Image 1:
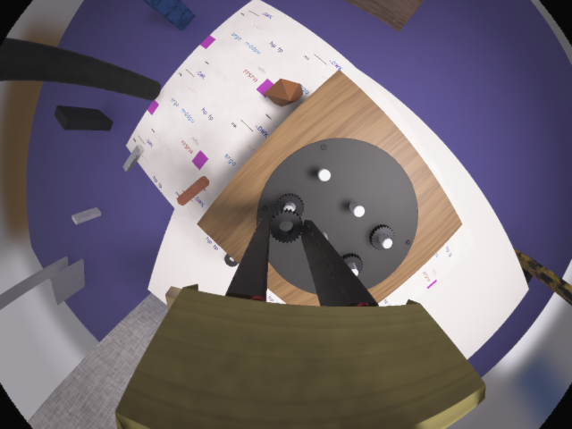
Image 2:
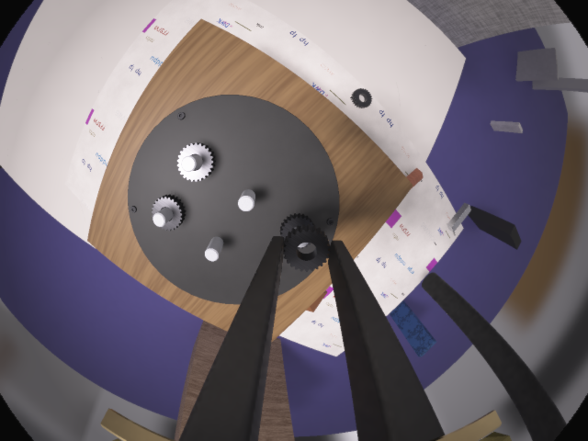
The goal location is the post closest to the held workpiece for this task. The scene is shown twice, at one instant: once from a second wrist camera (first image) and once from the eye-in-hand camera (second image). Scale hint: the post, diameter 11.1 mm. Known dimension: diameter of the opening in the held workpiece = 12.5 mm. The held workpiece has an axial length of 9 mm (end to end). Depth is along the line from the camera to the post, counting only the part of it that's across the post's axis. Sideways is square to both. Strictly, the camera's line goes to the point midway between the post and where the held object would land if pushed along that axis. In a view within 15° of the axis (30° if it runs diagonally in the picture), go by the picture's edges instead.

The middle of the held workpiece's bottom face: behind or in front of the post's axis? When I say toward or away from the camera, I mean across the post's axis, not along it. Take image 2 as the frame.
in front
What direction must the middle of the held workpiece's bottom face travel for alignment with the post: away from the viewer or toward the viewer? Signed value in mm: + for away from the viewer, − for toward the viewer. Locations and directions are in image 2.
6
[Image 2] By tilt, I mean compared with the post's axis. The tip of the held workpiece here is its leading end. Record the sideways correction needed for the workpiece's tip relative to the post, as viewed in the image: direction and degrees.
Left, 8.5°
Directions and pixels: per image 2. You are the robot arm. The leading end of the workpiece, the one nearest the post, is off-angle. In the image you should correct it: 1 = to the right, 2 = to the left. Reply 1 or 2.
2
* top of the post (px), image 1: x=288, y=211
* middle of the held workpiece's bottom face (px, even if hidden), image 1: x=285, y=224
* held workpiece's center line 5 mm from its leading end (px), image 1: x=286, y=226
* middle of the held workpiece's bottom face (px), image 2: x=306, y=245
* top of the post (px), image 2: x=301, y=241
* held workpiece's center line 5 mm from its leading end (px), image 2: x=306, y=248
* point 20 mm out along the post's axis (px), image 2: x=306, y=254
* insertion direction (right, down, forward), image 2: [-0.13, -0.33, 0.93]
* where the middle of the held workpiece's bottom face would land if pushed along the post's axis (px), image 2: x=301, y=232
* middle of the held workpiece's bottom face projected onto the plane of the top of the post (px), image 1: x=288, y=218
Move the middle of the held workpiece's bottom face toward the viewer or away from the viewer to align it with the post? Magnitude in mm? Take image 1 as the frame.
toward, 6 mm
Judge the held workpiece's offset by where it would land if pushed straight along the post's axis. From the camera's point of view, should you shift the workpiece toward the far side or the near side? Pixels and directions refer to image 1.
The near side
